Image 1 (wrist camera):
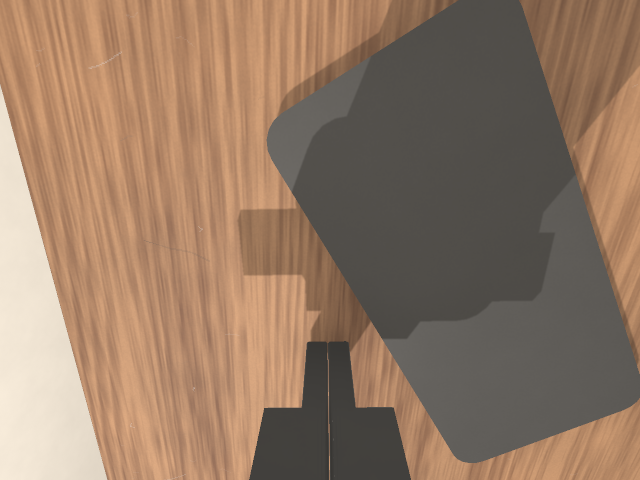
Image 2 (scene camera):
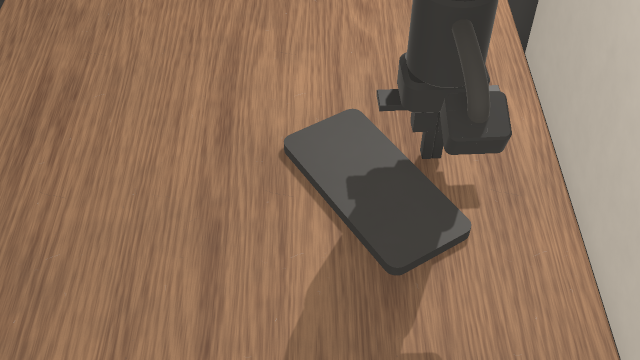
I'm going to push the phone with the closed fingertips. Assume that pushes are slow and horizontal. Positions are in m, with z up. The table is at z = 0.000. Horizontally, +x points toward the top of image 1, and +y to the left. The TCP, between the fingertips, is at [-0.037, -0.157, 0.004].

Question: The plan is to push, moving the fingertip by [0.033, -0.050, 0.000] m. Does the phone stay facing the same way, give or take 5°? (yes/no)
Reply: yes

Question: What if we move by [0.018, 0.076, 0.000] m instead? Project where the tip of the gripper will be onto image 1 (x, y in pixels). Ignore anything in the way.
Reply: [130, 312]
